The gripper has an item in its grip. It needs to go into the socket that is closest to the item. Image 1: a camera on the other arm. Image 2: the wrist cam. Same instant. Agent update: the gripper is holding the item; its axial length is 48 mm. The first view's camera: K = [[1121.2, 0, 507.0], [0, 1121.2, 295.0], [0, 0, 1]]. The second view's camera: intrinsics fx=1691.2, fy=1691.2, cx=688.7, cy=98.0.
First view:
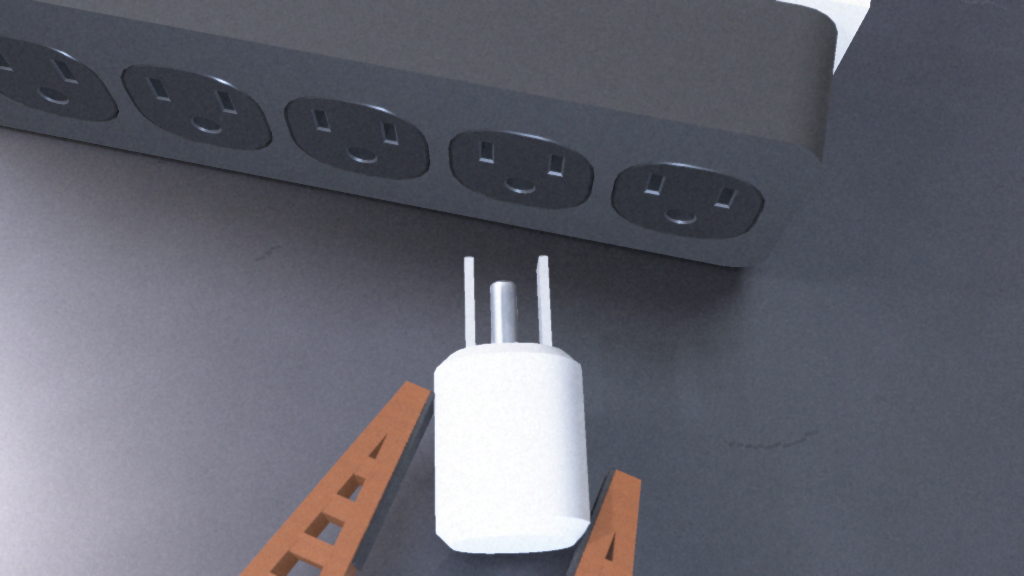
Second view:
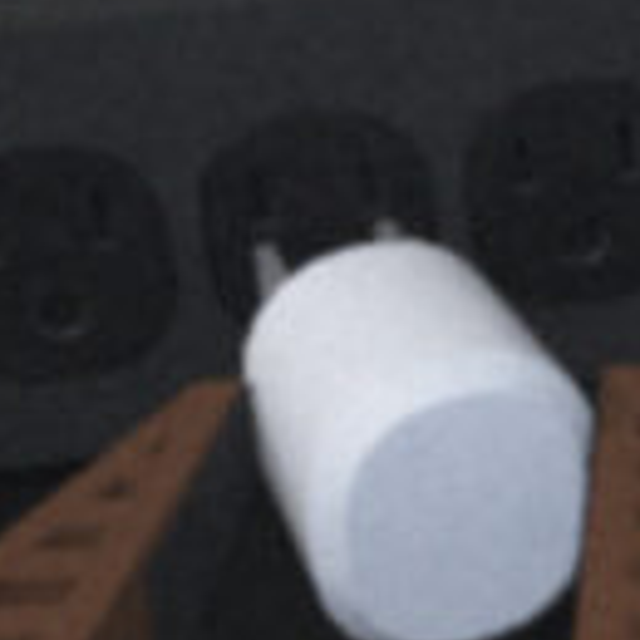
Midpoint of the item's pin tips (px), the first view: (504,272)
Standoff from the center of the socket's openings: 19.6 mm
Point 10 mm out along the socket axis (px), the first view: (509,220)

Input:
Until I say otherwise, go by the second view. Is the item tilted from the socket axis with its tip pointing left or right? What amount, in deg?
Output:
Left, 13.3°

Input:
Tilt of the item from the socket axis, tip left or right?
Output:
Left
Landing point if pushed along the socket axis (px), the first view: (525,174)
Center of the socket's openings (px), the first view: (520,171)
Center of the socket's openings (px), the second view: (321,230)
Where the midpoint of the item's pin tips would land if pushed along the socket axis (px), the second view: (331,234)
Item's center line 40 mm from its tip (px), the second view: (441,477)
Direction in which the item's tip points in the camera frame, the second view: [-0.42, -0.27, 0.87]

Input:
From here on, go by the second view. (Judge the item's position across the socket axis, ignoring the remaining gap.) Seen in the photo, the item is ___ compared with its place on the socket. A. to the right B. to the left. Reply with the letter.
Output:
A

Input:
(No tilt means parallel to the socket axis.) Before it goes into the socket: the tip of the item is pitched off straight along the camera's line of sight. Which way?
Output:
Away from the lens
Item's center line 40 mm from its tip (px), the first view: (511,498)

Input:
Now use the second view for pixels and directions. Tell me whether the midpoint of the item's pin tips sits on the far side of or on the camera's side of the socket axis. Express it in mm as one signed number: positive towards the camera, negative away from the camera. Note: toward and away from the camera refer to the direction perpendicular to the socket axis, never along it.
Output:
-0.6
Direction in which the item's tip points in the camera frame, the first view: [-0.03, -0.94, 0.34]
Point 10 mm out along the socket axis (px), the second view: (320,263)
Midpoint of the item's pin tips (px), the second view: (331,303)
